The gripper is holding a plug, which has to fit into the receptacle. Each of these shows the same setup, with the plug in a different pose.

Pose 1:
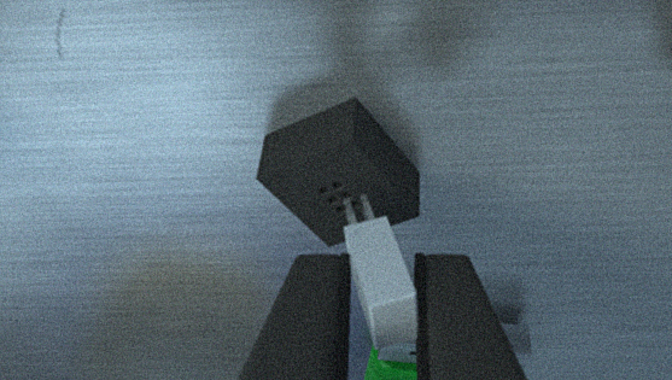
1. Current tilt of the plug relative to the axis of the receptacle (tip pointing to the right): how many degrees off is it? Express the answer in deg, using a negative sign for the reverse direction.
-16
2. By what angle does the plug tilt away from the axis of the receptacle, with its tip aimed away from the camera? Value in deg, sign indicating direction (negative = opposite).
+11
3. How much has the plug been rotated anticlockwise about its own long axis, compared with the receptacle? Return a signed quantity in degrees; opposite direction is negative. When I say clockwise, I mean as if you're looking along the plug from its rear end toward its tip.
-27
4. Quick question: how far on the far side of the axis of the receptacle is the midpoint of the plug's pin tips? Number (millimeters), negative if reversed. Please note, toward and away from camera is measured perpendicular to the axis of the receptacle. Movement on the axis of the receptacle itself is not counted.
-1.8
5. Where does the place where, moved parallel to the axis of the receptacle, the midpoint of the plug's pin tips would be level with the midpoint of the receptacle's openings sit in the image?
(358, 191)
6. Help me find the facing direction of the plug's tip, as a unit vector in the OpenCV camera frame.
[-0.25, -0.53, 0.81]

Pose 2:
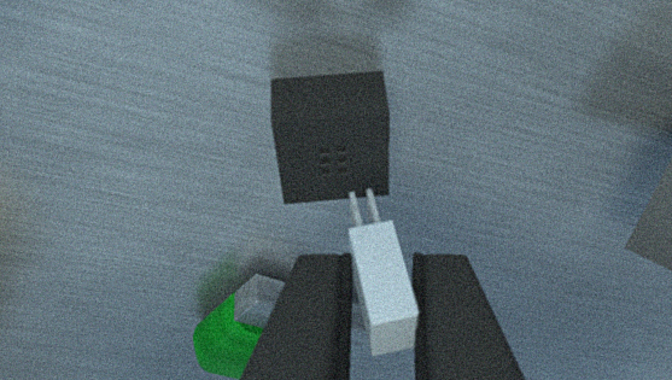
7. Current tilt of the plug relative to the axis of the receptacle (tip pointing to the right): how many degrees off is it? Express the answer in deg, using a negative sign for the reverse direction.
-7
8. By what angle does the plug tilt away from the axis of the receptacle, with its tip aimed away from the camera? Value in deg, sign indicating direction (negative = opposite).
+1
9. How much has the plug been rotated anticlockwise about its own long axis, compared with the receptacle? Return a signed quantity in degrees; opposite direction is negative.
0
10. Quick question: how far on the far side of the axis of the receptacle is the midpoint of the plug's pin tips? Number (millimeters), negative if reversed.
0.0
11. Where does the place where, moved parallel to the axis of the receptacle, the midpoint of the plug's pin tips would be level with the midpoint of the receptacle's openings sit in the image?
(355, 158)
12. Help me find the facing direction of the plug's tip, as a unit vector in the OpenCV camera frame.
[-0.22, -0.68, 0.70]

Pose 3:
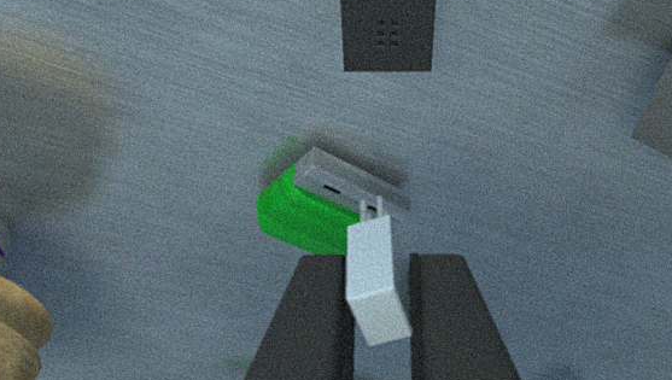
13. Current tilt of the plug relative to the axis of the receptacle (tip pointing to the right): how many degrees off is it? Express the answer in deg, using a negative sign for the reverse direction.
-2
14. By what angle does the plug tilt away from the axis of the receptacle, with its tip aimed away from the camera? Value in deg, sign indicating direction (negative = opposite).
+18
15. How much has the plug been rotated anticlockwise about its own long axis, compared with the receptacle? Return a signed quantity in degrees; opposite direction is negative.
+17
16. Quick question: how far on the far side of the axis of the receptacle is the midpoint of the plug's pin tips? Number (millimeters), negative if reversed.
-0.3
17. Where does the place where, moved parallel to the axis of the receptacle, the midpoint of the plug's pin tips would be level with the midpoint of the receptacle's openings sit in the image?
(378, 32)
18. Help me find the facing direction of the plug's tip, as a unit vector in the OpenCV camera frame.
[-0.03, -0.47, 0.88]

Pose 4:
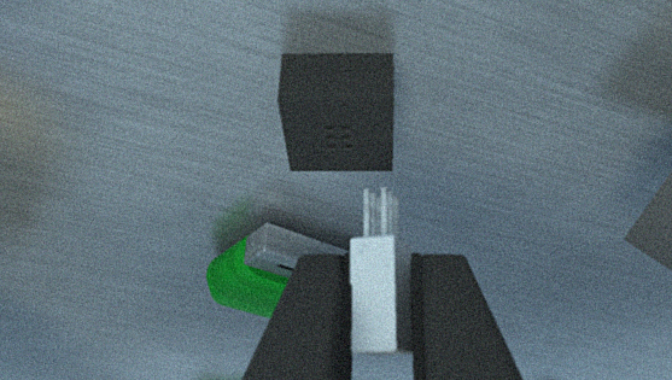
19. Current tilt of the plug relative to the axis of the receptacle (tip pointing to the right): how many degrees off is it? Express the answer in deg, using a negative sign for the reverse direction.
-1
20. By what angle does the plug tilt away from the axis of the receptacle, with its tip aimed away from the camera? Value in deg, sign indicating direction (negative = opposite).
-16
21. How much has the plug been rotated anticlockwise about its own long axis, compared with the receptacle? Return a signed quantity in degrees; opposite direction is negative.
+18
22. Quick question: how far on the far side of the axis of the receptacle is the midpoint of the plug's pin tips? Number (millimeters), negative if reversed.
-4.9
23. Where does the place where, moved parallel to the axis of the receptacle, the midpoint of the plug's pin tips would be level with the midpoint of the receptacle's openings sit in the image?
(381, 120)
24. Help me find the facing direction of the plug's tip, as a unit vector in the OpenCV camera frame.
[-0.01, -0.93, 0.37]

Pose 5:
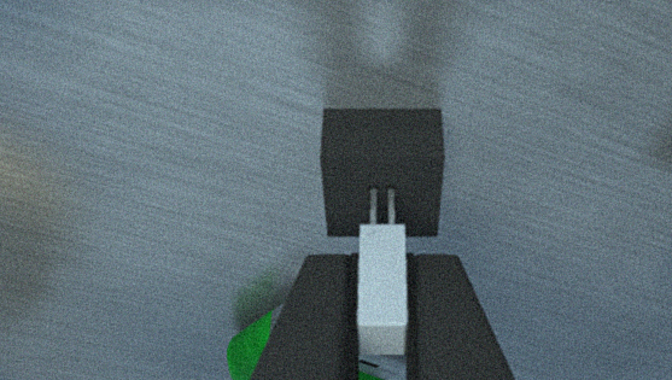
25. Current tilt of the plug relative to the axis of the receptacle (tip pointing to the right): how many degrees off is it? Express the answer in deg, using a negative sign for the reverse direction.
0
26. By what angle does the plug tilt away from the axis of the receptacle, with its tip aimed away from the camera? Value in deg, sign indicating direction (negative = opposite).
0
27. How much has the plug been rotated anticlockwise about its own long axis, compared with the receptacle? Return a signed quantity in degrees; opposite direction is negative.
0
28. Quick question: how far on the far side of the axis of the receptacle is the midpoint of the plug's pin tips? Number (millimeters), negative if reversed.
0.0
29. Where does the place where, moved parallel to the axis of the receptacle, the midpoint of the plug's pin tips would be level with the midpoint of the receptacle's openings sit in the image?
(382, 199)
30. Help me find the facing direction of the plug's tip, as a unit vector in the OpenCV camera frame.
[0.00, -0.73, 0.69]

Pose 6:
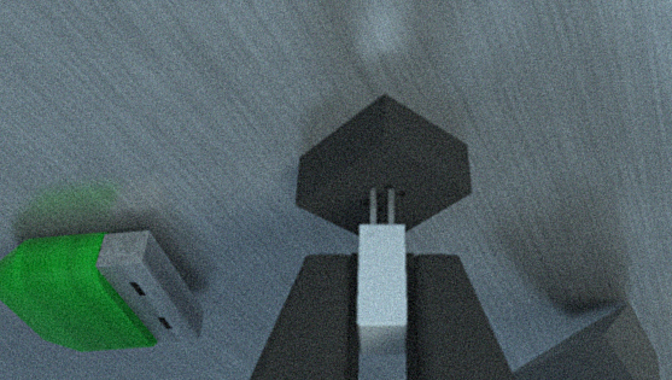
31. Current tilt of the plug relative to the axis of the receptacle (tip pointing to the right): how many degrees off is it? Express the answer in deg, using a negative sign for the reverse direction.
0
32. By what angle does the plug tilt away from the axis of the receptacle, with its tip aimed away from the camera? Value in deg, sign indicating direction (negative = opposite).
+1
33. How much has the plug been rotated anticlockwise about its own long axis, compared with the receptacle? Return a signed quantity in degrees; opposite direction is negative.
+43
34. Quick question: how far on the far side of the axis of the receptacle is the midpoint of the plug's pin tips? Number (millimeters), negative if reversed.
+0.1
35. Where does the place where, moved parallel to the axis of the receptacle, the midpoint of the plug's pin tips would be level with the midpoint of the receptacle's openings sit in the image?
(382, 199)
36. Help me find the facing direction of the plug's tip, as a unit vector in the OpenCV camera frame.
[0.00, -0.73, 0.69]

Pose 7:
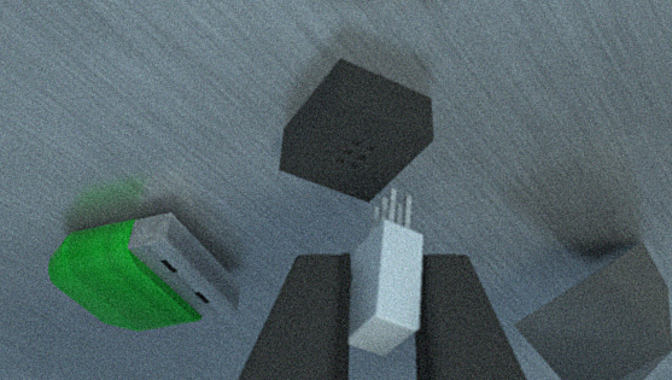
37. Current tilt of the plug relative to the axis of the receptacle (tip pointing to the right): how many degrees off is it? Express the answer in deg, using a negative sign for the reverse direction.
+4
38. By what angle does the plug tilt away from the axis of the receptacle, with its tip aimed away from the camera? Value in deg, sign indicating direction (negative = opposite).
+3
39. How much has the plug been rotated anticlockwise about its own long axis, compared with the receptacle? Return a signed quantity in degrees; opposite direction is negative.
+3
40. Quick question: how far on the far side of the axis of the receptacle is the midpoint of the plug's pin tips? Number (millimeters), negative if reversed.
-3.0
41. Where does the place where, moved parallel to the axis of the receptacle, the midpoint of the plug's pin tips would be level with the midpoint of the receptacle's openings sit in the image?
(391, 144)
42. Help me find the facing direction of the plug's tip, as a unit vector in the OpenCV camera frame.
[0.07, -0.69, 0.72]

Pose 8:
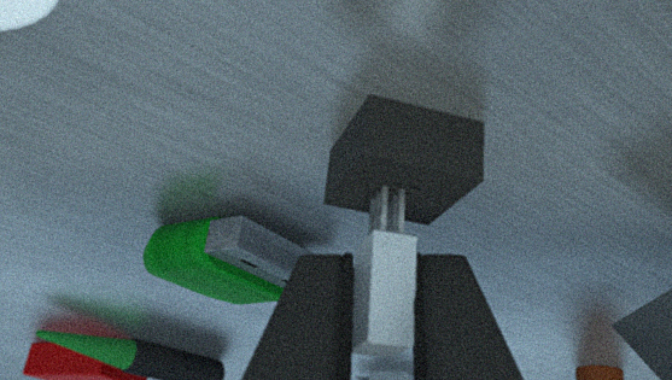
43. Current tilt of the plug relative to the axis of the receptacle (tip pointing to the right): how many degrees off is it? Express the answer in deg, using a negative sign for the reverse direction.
-2
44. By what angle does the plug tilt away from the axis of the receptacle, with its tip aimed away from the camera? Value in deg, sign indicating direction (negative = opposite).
-1
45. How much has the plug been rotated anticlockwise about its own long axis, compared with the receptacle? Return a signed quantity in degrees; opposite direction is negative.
+1
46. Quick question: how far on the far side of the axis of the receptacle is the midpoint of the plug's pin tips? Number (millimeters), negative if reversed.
+0.4
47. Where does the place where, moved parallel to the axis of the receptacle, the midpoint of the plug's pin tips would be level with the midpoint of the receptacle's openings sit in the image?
(387, 193)
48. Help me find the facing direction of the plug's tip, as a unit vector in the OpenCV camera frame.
[0.05, -0.87, 0.49]
